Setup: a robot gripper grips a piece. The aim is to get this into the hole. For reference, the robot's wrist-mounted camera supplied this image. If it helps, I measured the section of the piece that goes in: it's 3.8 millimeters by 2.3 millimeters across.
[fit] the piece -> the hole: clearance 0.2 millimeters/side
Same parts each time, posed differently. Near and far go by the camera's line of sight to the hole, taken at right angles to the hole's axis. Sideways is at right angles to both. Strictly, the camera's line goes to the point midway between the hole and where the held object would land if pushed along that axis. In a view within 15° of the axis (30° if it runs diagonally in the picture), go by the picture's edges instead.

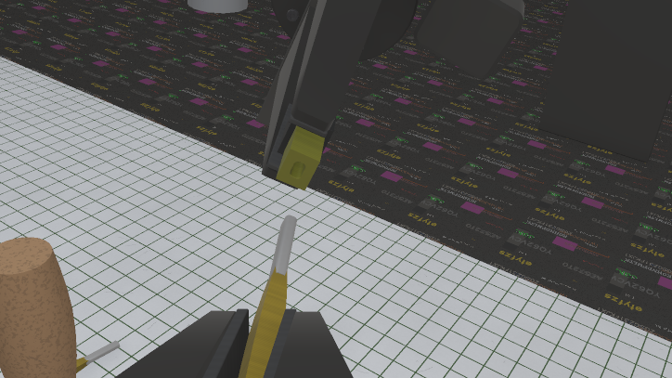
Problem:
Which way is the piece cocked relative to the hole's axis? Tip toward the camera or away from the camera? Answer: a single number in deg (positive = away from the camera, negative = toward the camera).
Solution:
-2
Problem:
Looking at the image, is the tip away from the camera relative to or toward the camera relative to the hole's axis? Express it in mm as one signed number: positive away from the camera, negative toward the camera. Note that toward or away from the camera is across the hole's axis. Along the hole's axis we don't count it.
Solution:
-6
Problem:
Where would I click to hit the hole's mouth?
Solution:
(297, 170)

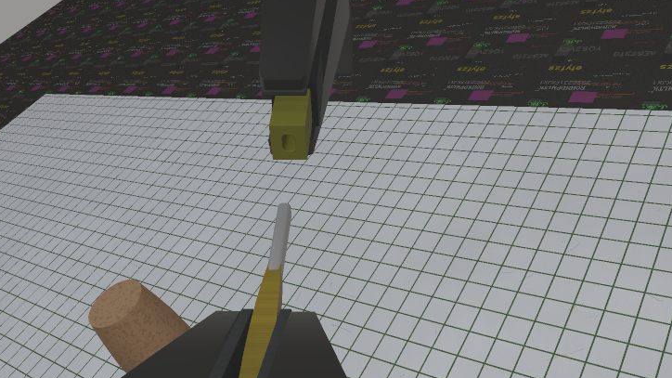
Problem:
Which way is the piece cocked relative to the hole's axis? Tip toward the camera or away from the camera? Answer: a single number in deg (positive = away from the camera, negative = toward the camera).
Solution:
0
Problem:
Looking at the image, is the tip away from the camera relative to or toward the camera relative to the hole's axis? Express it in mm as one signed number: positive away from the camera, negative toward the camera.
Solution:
0
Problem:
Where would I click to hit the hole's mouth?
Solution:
(288, 143)

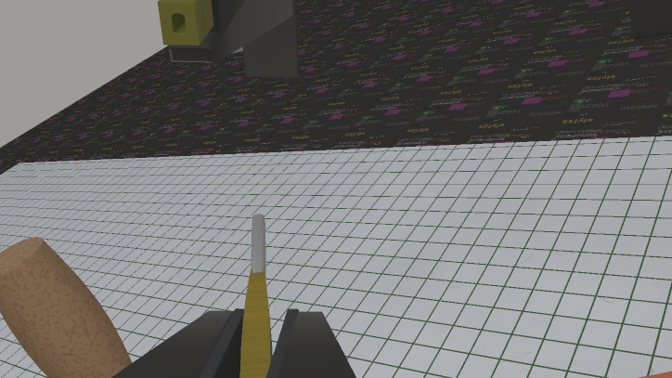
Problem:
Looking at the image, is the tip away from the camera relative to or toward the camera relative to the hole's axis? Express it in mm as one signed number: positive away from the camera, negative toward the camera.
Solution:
+16
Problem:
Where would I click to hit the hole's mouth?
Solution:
(178, 24)

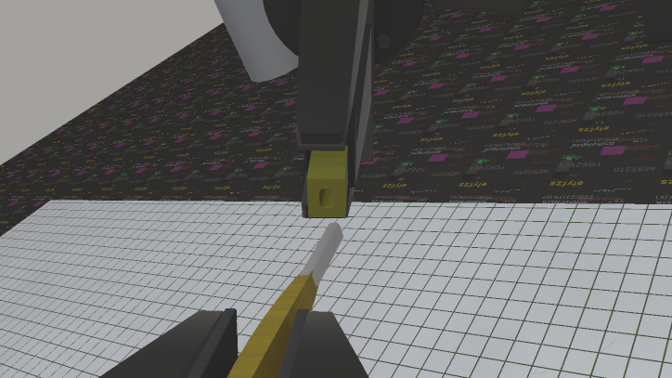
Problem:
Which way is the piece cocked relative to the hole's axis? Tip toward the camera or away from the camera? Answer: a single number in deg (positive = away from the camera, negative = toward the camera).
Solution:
-2
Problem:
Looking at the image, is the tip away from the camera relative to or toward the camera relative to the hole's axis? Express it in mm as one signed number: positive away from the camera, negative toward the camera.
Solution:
+2
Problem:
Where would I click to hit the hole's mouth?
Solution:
(326, 198)

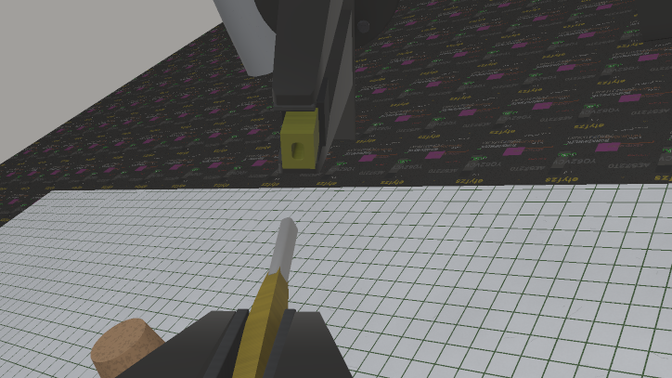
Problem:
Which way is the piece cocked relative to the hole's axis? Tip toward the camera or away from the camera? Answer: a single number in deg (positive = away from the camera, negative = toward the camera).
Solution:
-2
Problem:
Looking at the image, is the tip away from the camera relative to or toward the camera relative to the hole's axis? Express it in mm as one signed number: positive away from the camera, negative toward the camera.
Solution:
+1
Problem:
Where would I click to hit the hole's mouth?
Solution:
(297, 151)

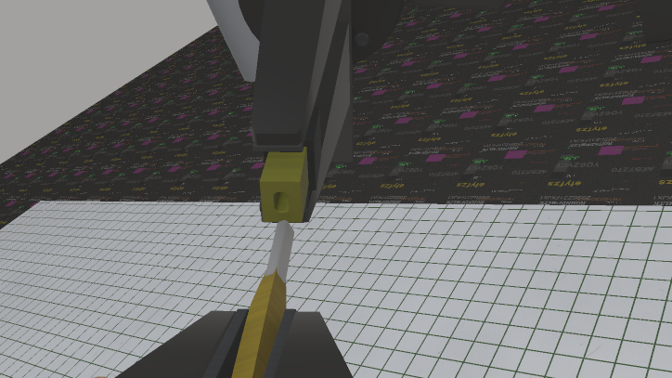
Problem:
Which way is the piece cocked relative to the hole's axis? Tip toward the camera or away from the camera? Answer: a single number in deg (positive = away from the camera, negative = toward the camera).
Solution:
0
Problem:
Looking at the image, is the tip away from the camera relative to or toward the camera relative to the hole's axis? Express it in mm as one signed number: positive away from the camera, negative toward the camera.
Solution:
+5
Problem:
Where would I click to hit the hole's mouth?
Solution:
(281, 202)

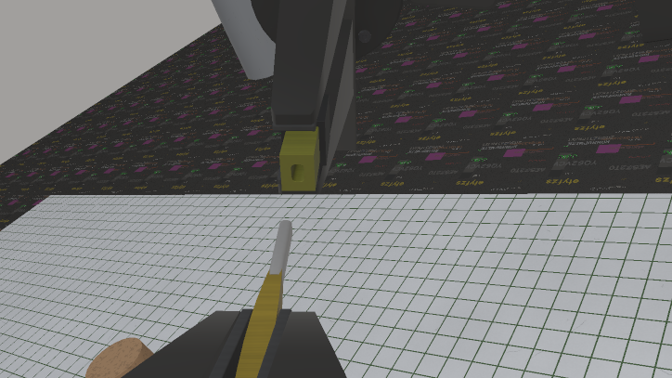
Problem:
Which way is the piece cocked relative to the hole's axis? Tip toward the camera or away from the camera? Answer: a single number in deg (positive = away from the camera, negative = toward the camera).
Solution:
0
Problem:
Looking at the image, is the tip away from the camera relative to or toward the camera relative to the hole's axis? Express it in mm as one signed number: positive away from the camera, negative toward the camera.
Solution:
0
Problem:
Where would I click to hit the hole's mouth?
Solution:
(297, 173)
